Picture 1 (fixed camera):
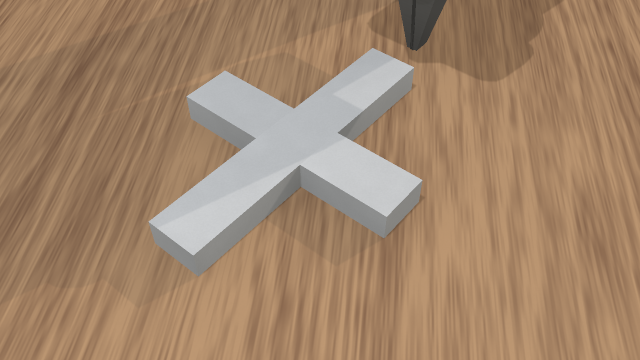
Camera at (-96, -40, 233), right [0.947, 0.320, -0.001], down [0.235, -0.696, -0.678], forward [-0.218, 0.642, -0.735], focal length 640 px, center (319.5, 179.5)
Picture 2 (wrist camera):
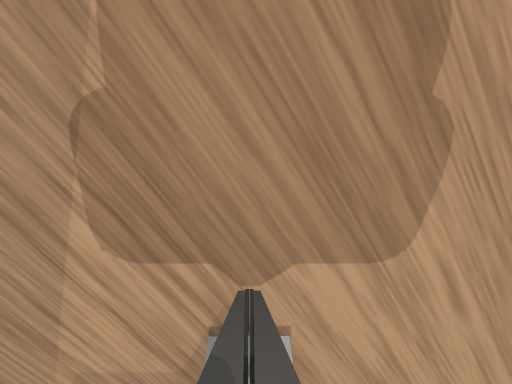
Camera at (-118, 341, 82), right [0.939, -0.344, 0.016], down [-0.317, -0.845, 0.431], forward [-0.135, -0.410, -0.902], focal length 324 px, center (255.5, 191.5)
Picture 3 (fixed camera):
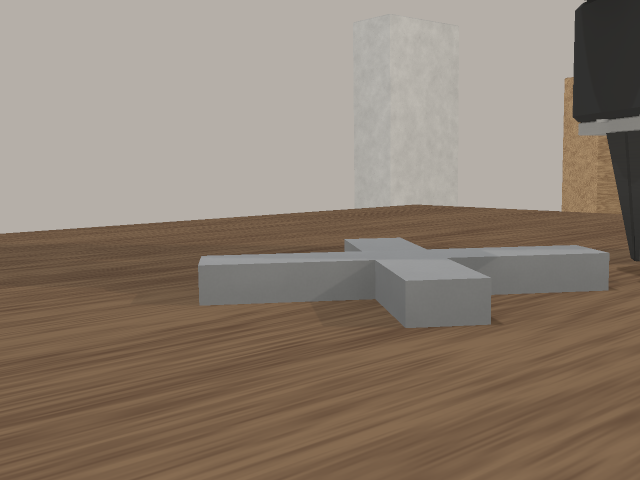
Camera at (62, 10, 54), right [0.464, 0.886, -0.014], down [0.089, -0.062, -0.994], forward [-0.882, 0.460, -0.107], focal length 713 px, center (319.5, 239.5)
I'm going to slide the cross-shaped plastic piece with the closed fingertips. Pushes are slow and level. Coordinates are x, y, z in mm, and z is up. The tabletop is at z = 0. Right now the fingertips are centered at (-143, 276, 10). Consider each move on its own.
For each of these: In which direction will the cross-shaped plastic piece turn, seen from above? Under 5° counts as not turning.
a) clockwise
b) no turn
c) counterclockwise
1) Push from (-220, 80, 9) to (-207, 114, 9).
b
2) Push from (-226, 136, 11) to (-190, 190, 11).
a
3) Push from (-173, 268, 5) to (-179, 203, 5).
a
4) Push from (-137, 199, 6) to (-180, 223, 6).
c
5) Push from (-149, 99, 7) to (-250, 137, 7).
a
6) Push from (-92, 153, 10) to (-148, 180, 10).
c
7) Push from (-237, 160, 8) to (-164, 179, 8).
b
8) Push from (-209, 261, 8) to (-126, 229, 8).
a
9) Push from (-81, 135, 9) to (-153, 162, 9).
b
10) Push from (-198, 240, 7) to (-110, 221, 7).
a
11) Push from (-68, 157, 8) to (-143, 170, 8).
b
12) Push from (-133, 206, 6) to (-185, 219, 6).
c
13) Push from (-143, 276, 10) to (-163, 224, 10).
b
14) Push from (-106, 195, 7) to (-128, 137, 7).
a
